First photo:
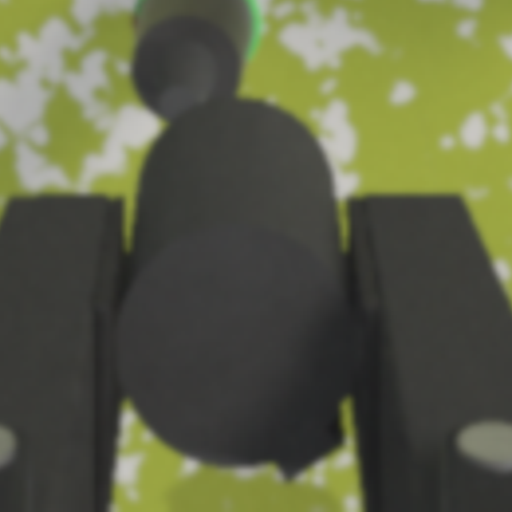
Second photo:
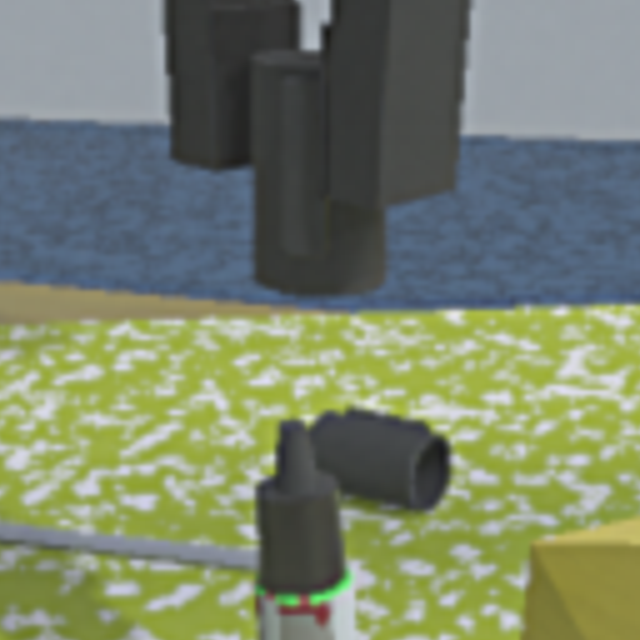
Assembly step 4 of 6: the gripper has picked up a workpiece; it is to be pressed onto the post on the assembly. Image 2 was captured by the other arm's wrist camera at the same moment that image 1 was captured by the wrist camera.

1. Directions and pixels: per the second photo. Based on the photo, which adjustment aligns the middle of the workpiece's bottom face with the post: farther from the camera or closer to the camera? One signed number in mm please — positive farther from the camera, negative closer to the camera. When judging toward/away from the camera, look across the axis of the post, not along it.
5

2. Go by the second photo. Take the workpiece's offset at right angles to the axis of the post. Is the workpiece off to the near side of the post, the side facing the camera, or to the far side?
near
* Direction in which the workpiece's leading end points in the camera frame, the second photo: [-0.02, 0.94, 0.34]
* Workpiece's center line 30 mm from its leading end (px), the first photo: [236, 342]
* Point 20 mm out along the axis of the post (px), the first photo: [161, 184]
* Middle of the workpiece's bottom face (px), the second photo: [319, 279]
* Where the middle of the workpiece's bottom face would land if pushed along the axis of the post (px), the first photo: [247, 101]
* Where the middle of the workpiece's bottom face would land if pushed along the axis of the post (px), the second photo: [329, 433]
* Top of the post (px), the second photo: [291, 423]
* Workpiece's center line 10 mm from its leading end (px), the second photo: [320, 210]
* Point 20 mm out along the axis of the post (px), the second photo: [281, 296]

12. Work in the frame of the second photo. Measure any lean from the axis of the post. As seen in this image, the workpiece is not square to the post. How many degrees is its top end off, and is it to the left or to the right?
4.0 degrees, to the right

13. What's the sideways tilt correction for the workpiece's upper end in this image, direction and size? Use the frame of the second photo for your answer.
Left, 4.0°
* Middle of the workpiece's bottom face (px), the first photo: [236, 195]
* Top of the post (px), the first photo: [178, 105]

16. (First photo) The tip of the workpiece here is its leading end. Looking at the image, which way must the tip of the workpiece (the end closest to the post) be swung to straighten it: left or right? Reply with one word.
right

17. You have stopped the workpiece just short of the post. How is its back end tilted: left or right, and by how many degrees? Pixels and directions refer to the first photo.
Right, 2.6°

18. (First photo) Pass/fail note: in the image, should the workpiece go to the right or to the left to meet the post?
To the left

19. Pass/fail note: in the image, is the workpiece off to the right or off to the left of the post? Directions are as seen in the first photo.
Off to the right
